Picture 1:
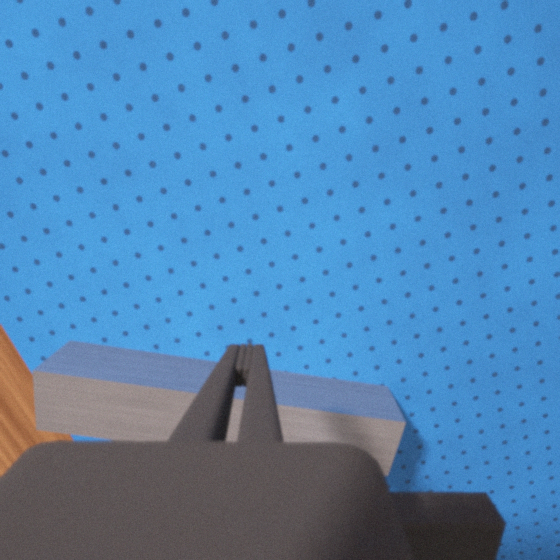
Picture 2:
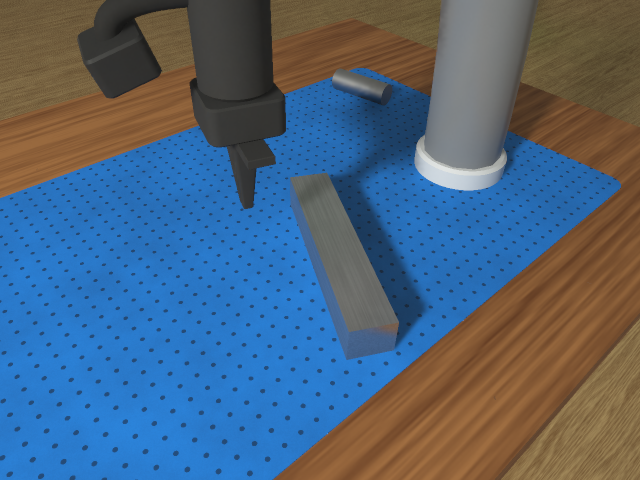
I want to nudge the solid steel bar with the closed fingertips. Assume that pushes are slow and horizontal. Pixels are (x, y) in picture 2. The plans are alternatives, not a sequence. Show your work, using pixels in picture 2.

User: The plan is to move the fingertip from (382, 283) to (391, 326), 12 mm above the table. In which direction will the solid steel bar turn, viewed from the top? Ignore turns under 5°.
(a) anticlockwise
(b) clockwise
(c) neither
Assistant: Center of mass: (335, 253)
Looking along the push, its line passes 32 mm left of the center of mass.
The fingertip meets that side 80° from head-on, so it slides along it, and the force ends up near the center of mass.
Answer: c

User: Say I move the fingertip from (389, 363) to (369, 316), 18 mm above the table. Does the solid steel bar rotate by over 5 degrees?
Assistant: Center of mass: (335, 253)
Looking along the push, its line passes 4 mm right of the center of mass.
That leaves almost no lever to turn it.
Answer: No.
